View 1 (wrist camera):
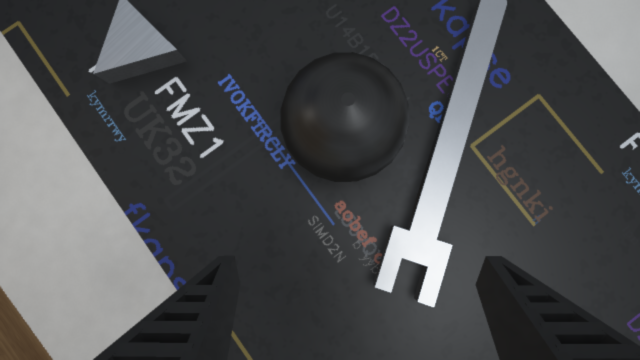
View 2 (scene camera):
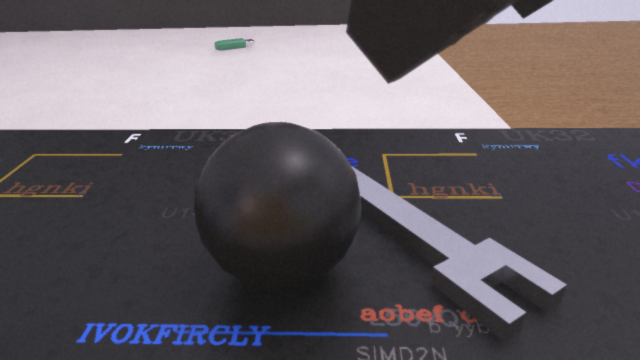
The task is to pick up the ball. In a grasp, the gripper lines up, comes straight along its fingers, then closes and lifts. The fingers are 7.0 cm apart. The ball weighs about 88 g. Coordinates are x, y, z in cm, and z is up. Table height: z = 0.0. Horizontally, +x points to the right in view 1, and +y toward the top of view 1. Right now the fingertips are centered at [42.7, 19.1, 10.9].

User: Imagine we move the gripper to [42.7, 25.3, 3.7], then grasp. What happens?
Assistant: It's held firmly, and lifts cleanly.

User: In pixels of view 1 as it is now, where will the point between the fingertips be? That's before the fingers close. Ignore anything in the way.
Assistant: [344, 123]

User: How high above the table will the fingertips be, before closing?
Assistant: 3.7 cm

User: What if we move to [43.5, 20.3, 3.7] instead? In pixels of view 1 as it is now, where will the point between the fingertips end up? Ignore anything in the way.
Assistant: [361, 222]

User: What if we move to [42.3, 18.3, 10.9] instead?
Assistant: [345, 300]
